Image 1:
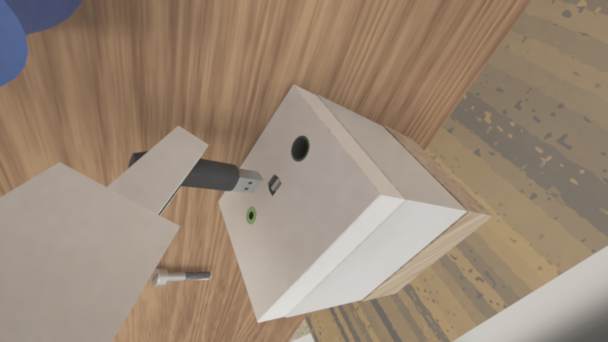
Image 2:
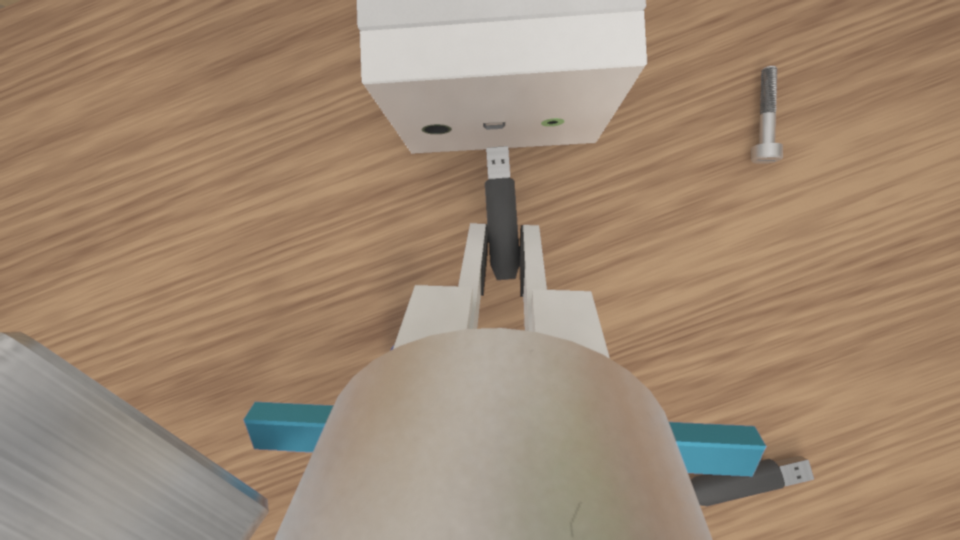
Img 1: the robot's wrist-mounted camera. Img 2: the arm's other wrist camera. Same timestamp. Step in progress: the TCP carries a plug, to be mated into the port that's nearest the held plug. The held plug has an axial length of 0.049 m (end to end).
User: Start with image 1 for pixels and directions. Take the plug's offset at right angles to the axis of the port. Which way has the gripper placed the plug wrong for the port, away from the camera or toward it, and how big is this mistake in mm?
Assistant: Away from the camera, 1.1 mm.
